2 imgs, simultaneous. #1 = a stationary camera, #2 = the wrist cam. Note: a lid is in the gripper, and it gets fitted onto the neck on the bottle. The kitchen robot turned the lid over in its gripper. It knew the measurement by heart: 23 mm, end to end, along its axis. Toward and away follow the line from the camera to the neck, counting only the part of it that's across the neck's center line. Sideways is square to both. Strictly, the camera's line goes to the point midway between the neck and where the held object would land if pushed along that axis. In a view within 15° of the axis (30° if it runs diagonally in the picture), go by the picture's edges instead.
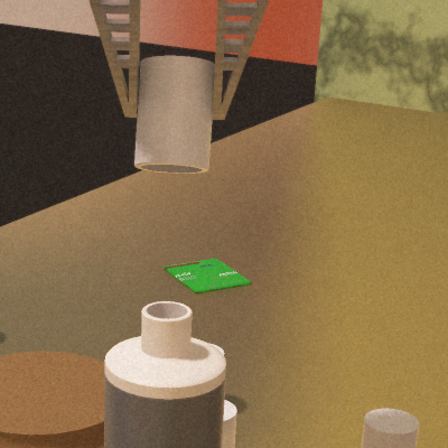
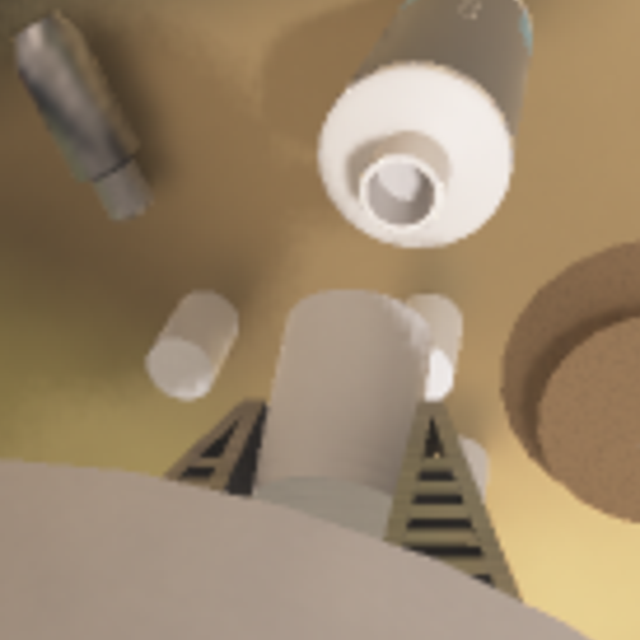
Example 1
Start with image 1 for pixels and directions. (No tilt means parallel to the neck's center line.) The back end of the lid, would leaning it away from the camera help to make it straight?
No
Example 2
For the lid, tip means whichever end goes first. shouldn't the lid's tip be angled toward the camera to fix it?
no
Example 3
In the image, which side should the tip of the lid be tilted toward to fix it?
Right
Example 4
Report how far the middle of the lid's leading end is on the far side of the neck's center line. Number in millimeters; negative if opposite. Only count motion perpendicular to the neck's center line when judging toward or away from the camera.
2.8
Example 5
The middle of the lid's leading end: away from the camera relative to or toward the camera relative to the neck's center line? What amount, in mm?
away, 2.8 mm
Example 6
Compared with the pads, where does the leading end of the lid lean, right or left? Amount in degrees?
left, 1°
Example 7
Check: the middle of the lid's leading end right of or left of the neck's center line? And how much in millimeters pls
0.0 mm
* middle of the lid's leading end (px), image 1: (171, 168)
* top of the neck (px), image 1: (166, 310)
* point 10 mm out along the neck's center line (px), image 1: (168, 271)
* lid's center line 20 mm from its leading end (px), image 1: (177, 79)
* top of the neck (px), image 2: (400, 194)
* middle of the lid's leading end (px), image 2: (359, 333)
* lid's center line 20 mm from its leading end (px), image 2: (334, 486)
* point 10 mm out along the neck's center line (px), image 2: (389, 223)
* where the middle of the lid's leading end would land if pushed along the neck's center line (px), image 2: (402, 212)
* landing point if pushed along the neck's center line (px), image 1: (167, 306)
